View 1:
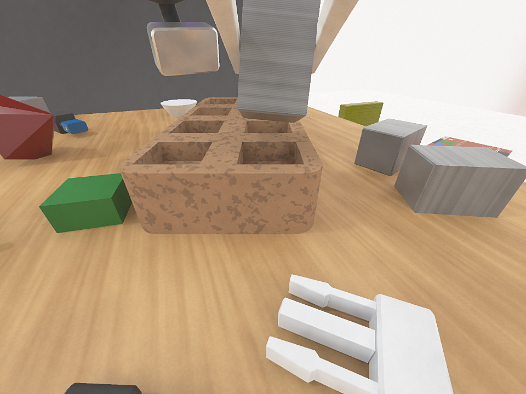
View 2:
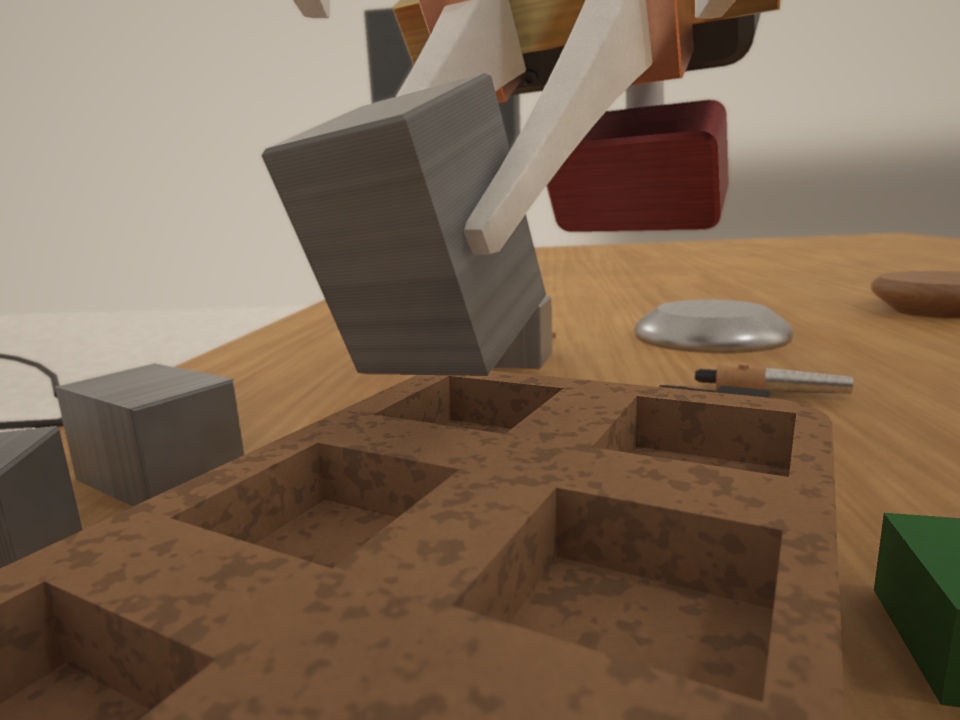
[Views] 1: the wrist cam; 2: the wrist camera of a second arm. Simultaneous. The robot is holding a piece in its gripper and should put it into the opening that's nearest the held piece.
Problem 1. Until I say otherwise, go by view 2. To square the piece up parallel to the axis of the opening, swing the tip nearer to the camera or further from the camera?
Nearer

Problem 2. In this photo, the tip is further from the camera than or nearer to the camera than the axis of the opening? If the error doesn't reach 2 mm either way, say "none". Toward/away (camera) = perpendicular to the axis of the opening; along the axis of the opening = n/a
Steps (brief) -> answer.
View 2: tip at (455, 336), opening at (472, 400)
View 1: tip at (270, 117), opening at (269, 151)
Let g be the gap along the axis, d the offset away from view 2's camera, and s the offset to the right in view 2
s ≈ -2.8 mm
In view 2 it looks 13.1 mm out along the axis: 0.95 g + 0.31 d = 13.1
In view 1 it looks 16.2 mm out along the axis: 0.93 g - 0.31 d - 0.2 s = 16.2
Solving: g = 15.3 mm, d = -4.6 mm
So: Nearer
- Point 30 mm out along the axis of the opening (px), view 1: (270, 85)
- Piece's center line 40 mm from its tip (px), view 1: (278, 22)
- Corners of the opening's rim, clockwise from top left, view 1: (242, 141), (295, 141), (304, 164), (236, 164)
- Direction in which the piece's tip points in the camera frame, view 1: [-0.09, 0.97, 0.24]
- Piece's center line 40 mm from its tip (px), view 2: (387, 136)
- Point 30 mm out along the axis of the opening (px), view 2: (465, 260)
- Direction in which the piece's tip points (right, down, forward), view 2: [0.27, 0.84, 0.47]
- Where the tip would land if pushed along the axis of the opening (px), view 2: (459, 408)
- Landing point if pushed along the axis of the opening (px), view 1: (269, 147)
